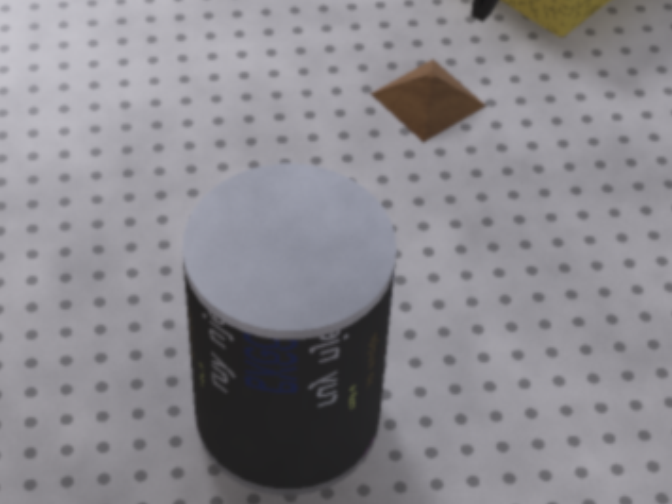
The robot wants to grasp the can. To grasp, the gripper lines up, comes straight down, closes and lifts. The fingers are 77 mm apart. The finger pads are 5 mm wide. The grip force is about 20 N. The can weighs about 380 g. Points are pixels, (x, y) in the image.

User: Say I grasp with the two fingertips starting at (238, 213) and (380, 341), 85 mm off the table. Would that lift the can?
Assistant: Yes.
